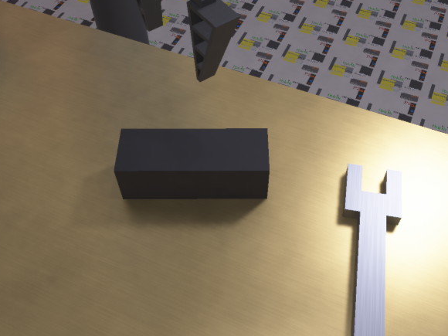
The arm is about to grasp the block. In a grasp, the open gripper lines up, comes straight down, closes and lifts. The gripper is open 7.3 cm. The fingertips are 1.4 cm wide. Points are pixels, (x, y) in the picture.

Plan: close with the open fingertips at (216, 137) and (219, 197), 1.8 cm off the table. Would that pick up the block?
Yes.
